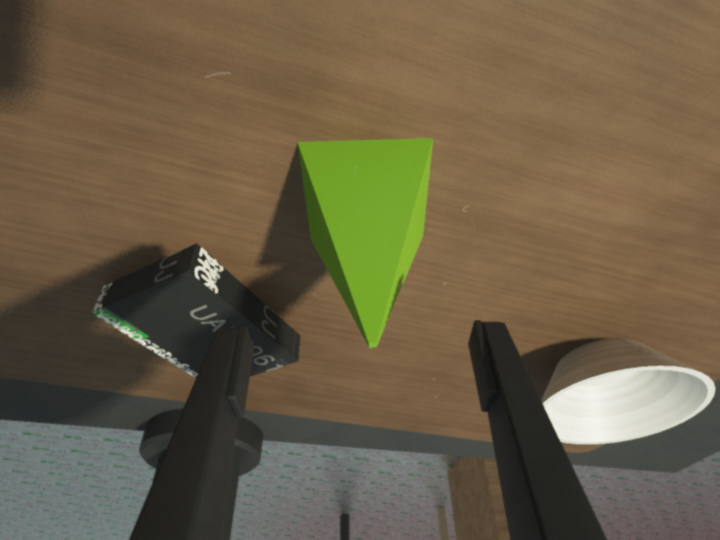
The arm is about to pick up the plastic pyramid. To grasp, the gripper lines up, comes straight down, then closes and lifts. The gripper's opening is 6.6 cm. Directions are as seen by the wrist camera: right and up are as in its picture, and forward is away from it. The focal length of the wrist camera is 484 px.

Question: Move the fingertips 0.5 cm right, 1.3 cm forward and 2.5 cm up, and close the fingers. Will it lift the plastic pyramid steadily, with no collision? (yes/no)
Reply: no

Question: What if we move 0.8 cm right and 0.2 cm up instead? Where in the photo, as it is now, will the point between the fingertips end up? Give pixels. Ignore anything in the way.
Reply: (387, 327)

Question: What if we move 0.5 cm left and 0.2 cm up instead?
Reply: (342, 326)

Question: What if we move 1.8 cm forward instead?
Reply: (360, 326)

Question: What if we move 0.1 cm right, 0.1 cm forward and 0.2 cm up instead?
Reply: (362, 327)
